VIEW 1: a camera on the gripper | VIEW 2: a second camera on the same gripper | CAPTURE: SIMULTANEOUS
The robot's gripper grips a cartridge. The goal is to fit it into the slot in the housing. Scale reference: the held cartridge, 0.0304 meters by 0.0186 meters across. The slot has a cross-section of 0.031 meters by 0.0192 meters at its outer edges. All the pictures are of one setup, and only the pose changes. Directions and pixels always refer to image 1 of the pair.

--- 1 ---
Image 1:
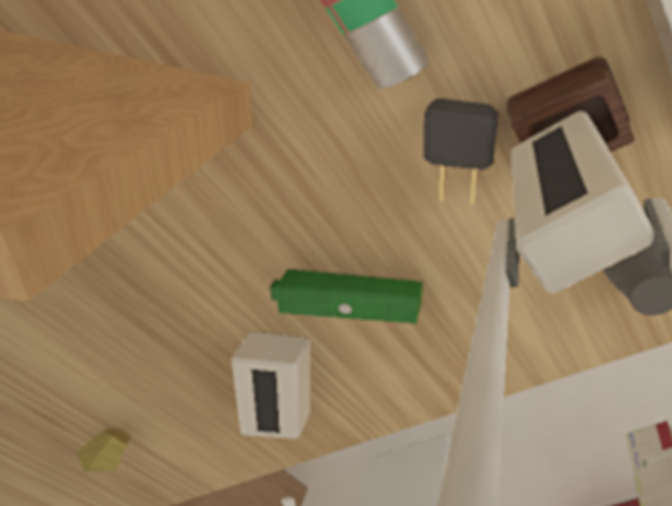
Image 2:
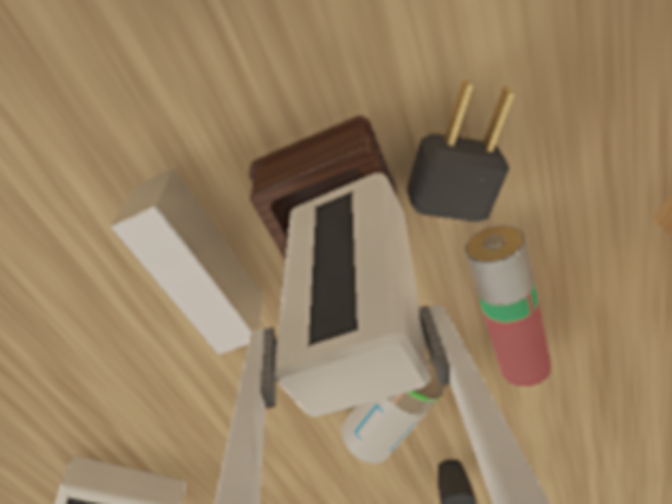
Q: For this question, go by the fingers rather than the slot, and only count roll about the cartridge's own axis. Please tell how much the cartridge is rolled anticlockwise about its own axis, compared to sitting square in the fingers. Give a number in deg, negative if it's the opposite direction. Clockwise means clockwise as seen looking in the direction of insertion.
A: 20
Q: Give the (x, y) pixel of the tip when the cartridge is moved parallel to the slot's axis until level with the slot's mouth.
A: (556, 141)
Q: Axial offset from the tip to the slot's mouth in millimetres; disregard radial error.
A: 7.7 mm

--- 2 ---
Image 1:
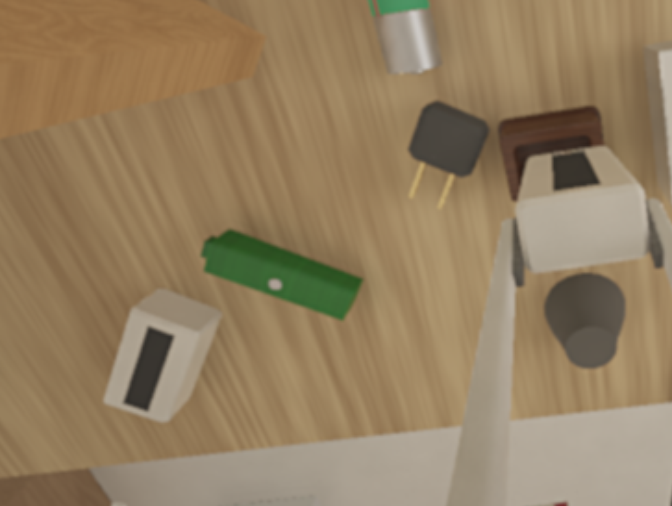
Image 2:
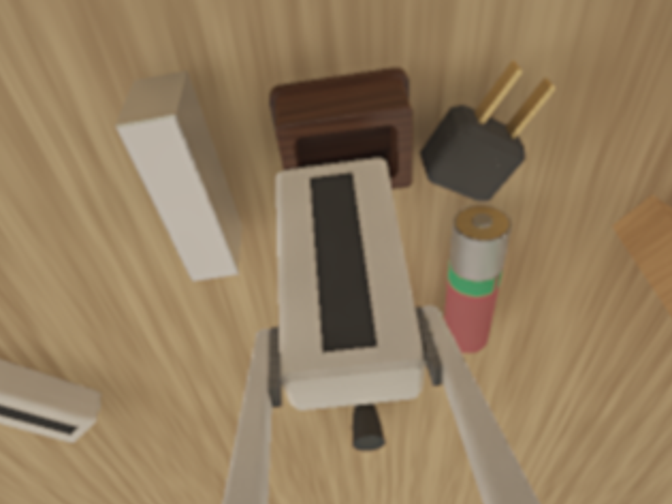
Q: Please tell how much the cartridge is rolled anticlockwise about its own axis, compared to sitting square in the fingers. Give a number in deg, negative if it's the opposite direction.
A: 0
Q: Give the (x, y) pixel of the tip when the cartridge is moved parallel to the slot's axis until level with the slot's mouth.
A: (568, 163)
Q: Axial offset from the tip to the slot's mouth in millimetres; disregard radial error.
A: 13.8 mm

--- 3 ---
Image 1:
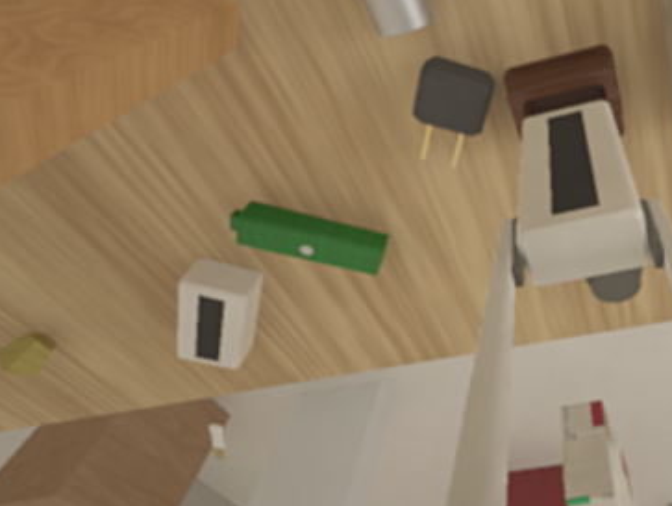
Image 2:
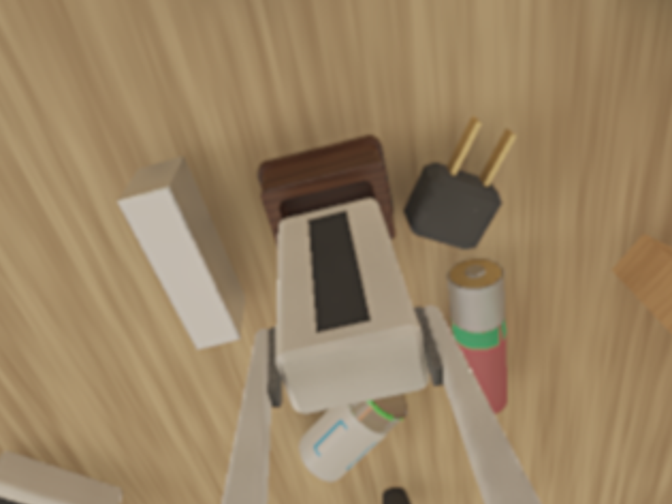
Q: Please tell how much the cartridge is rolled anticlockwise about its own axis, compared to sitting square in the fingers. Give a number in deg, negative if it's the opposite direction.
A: 6
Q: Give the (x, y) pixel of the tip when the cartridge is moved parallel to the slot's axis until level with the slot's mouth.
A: (567, 116)
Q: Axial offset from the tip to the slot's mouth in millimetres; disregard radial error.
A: 12.1 mm

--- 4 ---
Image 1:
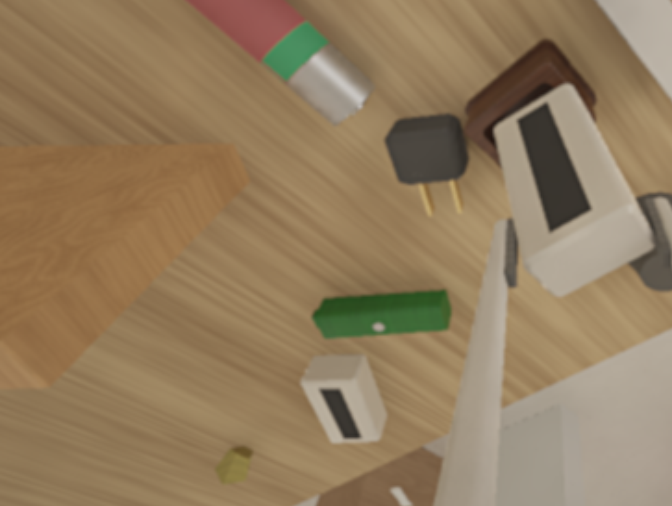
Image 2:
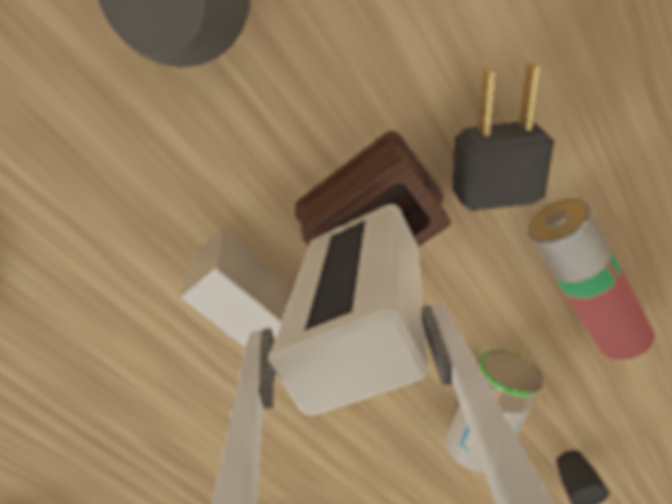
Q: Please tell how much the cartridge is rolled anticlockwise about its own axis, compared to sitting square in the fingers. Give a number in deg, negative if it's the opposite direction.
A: 21
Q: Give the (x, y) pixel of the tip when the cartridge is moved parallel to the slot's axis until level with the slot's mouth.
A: (542, 117)
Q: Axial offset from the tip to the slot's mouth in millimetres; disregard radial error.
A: 4.0 mm

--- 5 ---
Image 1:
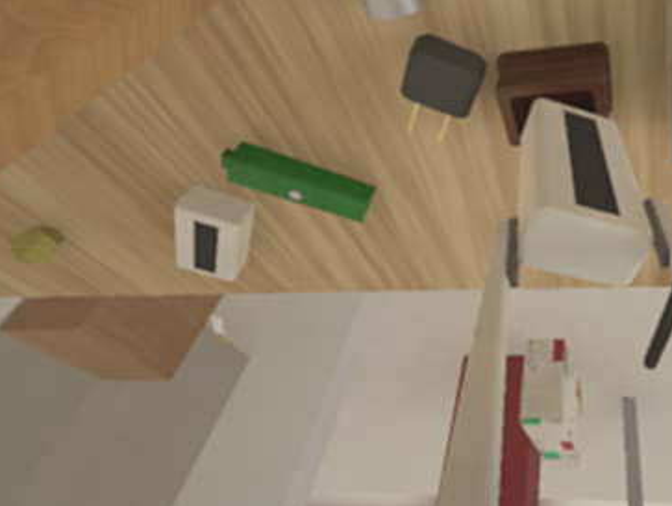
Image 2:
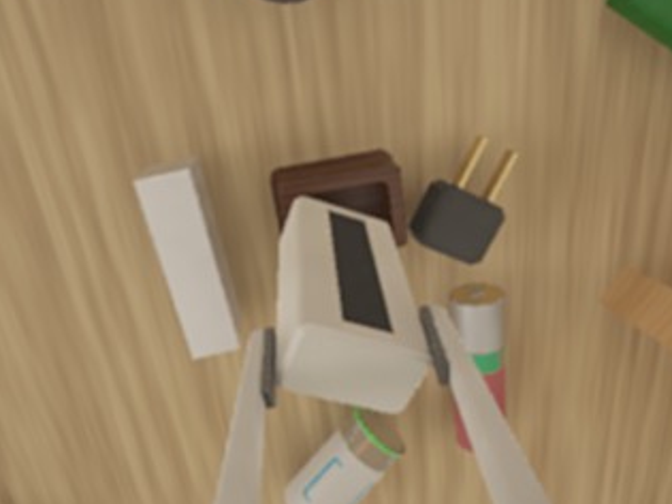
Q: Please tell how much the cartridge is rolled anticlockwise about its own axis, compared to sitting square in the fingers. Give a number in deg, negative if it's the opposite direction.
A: -28
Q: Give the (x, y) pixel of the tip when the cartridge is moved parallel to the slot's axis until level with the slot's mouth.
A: (569, 111)
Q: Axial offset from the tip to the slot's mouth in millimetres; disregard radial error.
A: 11.6 mm

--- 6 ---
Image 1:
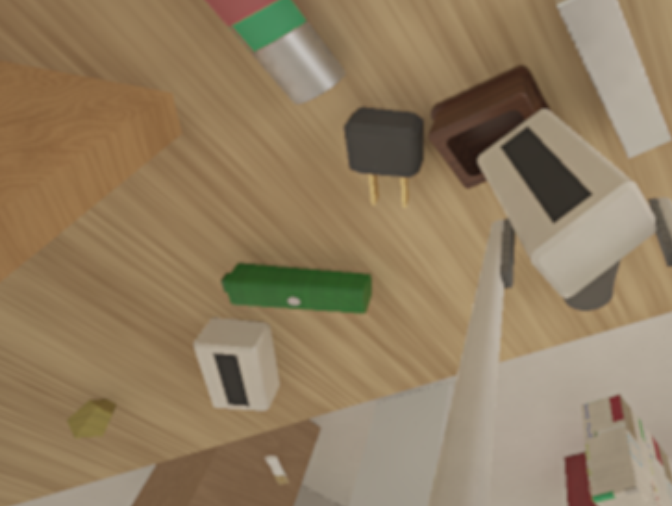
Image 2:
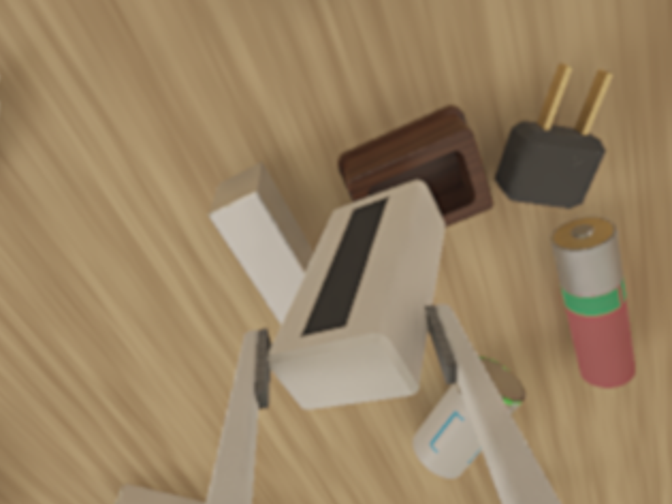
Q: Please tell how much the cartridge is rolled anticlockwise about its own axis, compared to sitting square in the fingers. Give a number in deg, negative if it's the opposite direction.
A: 23
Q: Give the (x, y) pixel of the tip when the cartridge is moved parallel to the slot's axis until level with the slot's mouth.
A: (524, 136)
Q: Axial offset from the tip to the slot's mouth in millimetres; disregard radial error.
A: 10.0 mm
